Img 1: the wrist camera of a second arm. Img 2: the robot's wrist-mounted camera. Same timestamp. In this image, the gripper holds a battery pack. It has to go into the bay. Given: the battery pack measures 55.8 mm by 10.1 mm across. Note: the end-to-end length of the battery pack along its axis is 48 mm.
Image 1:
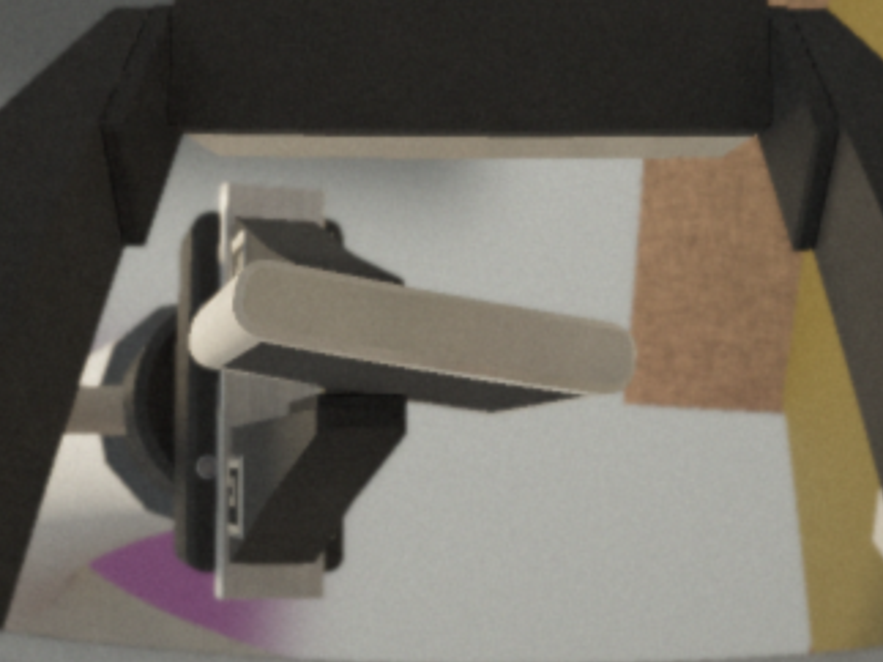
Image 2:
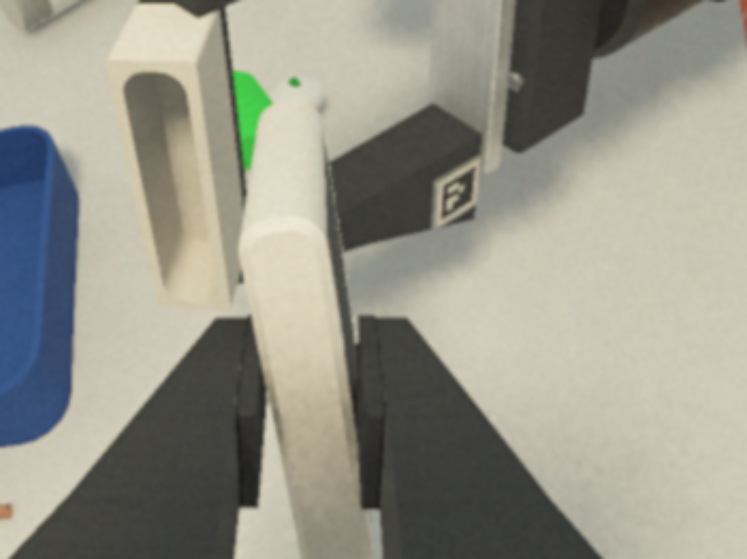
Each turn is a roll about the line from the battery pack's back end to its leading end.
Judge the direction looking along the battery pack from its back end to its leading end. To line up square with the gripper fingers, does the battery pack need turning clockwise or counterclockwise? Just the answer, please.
Clockwise
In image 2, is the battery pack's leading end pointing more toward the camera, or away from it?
Away
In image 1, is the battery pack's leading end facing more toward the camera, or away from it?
Toward
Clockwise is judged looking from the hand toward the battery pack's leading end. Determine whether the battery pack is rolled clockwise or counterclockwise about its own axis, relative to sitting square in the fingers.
Counterclockwise
